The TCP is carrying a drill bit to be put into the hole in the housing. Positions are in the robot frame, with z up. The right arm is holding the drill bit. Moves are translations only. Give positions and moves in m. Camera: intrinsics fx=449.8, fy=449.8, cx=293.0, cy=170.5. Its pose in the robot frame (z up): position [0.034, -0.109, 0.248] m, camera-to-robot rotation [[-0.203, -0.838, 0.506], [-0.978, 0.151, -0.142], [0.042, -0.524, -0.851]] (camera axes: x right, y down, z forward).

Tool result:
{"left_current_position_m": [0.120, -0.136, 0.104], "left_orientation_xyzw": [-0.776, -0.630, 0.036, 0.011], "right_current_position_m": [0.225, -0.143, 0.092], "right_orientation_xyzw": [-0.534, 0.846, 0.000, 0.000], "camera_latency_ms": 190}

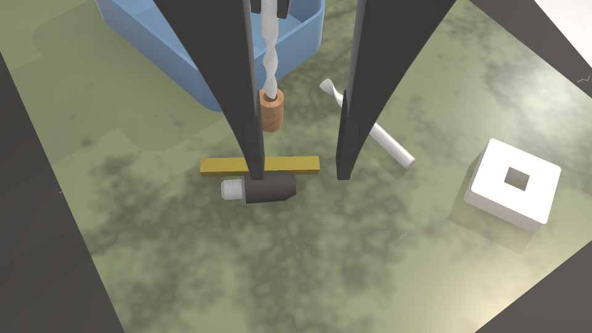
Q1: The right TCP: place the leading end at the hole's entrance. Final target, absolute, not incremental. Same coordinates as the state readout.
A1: [0.225, -0.143, 0.090]

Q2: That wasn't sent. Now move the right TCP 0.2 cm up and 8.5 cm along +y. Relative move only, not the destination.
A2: [0.000, 0.085, 0.002]
